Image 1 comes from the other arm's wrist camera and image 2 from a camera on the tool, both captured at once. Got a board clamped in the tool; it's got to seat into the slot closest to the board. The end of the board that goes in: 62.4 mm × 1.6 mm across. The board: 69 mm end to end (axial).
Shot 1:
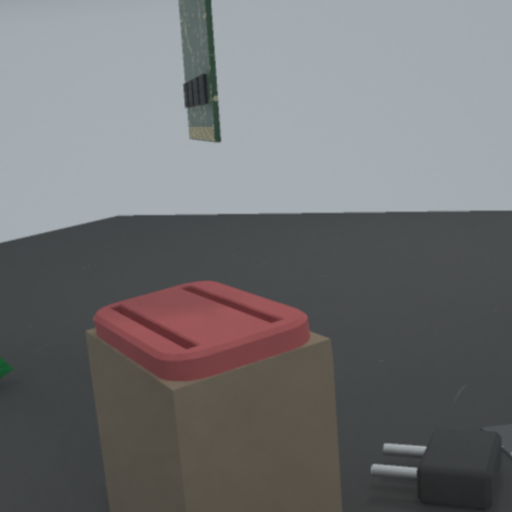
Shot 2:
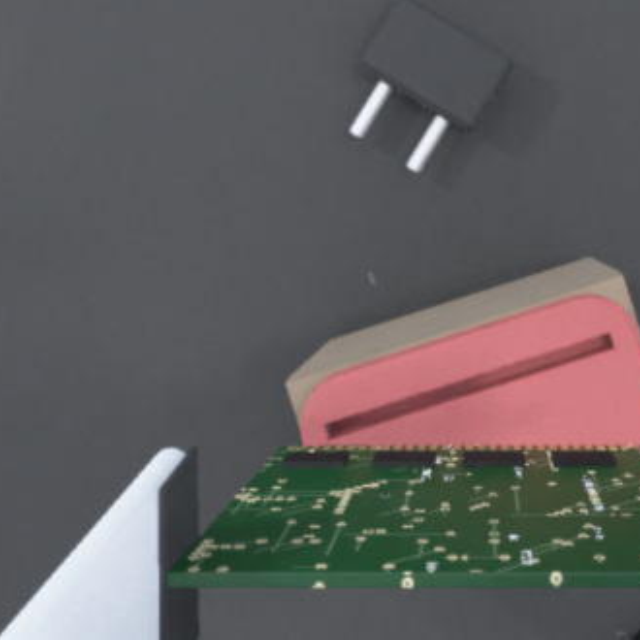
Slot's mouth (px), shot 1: (226, 301)
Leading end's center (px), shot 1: (203, 140)
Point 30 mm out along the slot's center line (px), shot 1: (209, 206)
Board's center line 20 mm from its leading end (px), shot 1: (198, 70)
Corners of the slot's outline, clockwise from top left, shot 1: (181, 287), (190, 285), (283, 318), (271, 322)
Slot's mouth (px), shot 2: (469, 387)
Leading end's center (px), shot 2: (464, 449)
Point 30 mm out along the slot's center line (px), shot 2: (472, 427)
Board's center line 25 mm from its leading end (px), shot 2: (462, 484)
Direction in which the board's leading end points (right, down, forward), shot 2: [0.02, 0.10, 0.99]
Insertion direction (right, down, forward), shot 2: [0.00, 0.00, 1.00]
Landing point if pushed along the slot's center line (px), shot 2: (462, 379)
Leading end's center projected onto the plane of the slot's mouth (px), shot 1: (230, 299)
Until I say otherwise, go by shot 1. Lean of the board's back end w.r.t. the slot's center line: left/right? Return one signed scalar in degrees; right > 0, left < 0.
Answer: 5
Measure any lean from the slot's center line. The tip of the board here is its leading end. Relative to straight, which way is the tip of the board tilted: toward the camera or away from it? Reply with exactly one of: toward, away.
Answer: toward
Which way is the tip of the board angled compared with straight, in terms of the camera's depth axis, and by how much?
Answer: Toward the camera, 2°
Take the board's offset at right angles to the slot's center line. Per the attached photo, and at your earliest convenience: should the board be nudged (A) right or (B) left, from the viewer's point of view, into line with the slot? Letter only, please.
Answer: B
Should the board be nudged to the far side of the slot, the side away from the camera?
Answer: No
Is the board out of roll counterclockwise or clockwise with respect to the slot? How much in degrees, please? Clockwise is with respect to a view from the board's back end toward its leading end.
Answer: 17° clockwise
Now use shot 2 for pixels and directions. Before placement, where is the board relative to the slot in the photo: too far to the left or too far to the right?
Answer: It's too far to the left.
